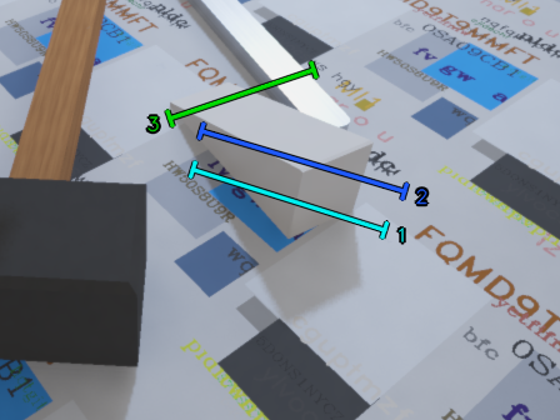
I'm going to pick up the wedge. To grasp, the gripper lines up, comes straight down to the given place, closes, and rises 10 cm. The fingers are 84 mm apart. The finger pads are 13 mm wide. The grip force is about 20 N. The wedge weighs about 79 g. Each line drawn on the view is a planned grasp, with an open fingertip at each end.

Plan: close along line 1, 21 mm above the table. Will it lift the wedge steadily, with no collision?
No.
